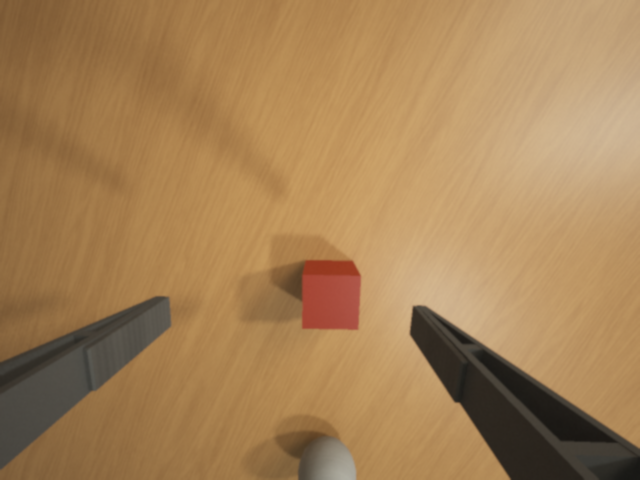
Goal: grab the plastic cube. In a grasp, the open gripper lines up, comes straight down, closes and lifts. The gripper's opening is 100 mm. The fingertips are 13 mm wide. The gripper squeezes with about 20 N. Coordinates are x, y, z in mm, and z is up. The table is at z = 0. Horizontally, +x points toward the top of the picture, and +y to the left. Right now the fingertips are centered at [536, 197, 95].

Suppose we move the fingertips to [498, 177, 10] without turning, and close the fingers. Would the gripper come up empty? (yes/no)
no

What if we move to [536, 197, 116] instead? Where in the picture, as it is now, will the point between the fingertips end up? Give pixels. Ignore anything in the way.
[283, 348]

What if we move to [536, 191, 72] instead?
[308, 293]

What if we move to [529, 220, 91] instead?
[240, 325]
